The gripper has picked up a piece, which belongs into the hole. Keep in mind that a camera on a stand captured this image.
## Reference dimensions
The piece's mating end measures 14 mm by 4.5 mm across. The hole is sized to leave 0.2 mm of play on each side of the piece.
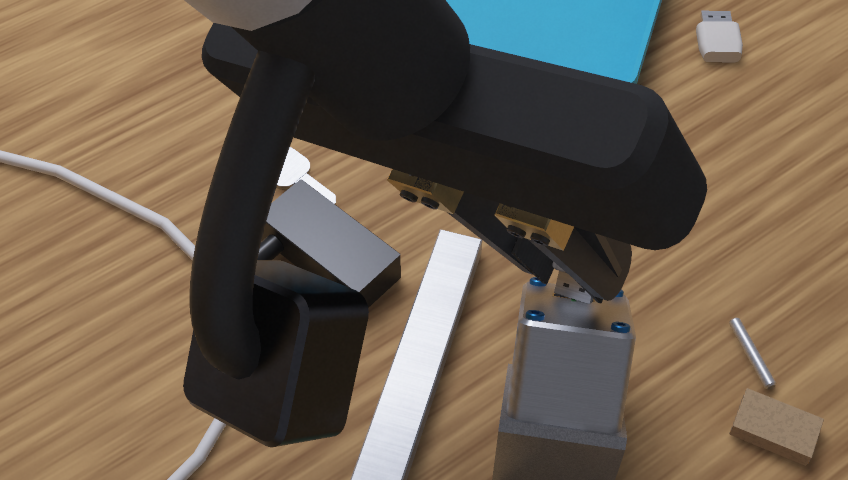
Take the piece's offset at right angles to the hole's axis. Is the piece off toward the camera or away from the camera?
toward the camera
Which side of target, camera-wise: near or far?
Near.
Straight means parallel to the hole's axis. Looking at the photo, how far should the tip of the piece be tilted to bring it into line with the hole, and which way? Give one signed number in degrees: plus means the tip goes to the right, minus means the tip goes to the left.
5°
